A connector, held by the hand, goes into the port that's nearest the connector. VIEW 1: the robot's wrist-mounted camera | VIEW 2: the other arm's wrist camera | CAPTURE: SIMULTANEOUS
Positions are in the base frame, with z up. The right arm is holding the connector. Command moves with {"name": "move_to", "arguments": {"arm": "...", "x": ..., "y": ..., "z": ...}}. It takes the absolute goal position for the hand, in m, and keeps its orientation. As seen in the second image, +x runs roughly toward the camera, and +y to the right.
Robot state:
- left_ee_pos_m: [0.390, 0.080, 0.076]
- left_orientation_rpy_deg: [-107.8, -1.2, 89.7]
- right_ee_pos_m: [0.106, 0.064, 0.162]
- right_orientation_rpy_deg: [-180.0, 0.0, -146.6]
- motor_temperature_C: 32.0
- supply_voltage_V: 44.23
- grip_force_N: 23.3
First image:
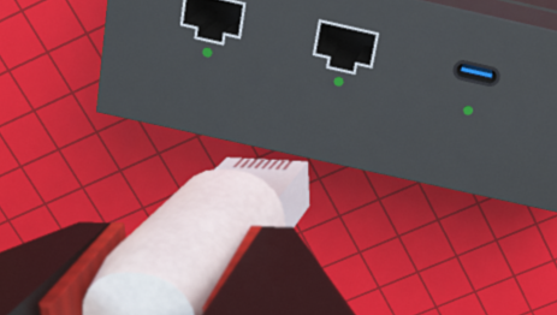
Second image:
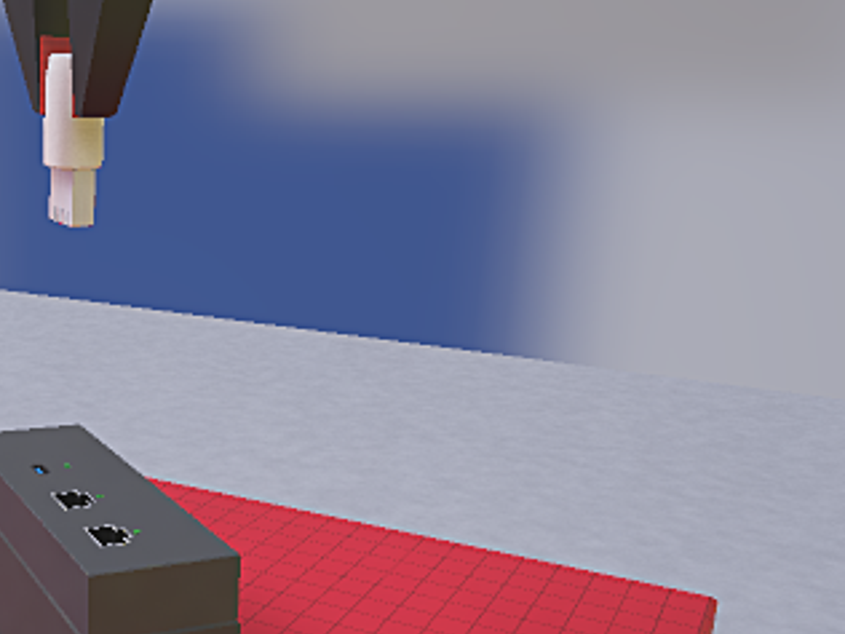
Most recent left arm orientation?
[-107.8, -1.2, 89.7]
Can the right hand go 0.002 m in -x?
{"name": "move_to", "arguments": {"arm": "right", "x": 0.104, "y": 0.064, "z": 0.162}}
